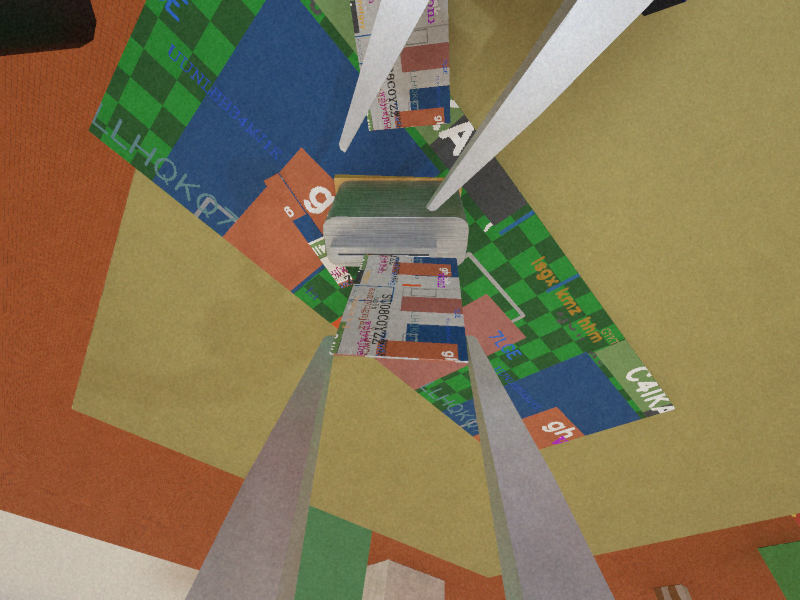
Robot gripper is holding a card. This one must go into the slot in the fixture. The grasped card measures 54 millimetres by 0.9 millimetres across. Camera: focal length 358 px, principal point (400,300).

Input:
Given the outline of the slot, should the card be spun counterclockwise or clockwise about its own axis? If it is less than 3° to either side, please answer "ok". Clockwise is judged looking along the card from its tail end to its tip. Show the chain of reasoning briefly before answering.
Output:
Across its tip, its midline runs from (366,255) to (454,258)
Matched to the slot, that would run from (366,255) to (454,258)
So it's rolled about 0°
Answer: ok
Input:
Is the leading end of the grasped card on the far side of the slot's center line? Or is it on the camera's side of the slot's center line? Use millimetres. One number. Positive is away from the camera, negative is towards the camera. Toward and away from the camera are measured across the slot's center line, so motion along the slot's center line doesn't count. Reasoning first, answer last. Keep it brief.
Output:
Tip at (410,256), slot at (383,255)
Gap along the axis ≈ 3.7 mm
Pushed straight in, it lands at (410,253)
Its miss has a component of 3.0 px towards the camera
Scale that way ≈ 1.45 px/mm
Offset = 3.0 / 1.45 = 2.1 mm
Answer: -2.1
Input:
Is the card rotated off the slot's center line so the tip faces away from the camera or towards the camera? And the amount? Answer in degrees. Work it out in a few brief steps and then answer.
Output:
Tip at (410,256)
50 mm back along its center line: (404,305)
If it were straight, that would be at (409,312)
The difference has a component of 6.4 px towards the camera
At about 1.62 px/mm, that's 6.4 / 1.62 = 4.0 mm
Its tail end leans asin(4.0 / 50) = 5° that way, so its tip points away from the camera
Answer: 5° away
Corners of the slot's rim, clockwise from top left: (339,253), (427,254), (427,256), (340,255)
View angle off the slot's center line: 32°
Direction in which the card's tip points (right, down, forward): [0.08, -0.55, 0.83]
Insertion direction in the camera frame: [0.02, -0.62, 0.78]
